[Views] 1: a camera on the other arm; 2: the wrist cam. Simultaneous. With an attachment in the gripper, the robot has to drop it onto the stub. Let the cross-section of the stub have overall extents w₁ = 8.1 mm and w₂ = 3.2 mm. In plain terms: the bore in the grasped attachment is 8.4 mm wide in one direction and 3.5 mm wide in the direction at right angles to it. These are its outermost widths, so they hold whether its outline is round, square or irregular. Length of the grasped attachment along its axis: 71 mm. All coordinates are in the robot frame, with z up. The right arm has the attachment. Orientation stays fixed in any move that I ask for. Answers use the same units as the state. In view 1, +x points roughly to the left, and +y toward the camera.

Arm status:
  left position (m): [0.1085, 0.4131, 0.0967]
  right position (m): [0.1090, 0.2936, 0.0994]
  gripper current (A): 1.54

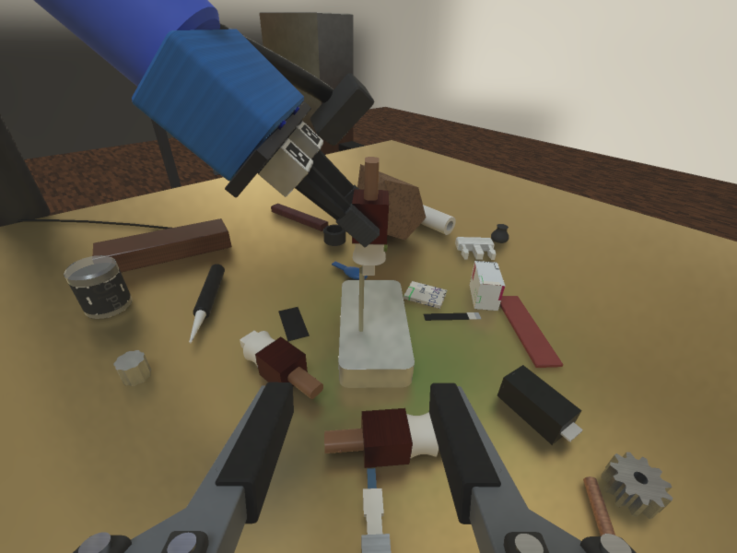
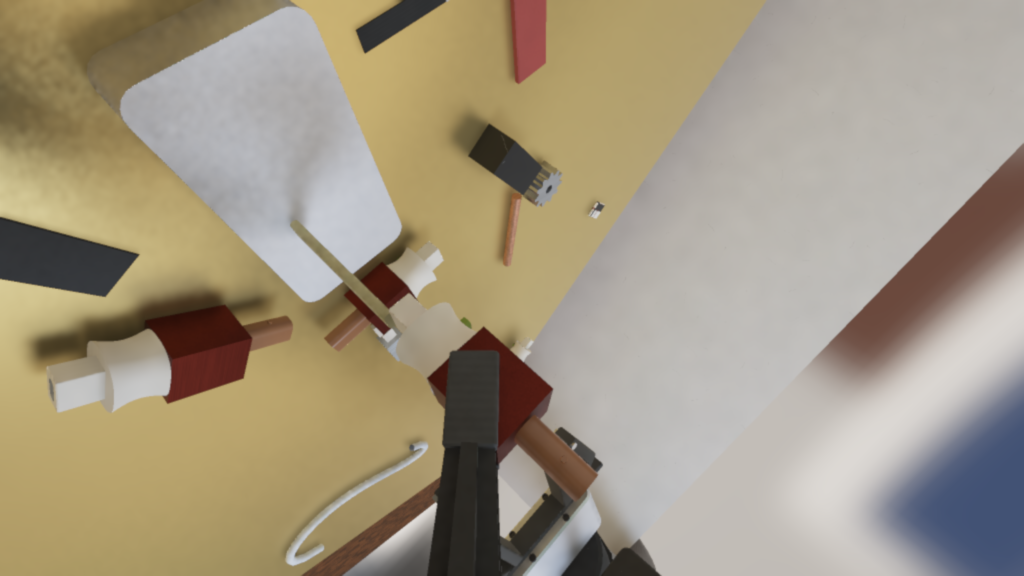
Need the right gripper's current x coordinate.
0.1090
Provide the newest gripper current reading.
1.54 A
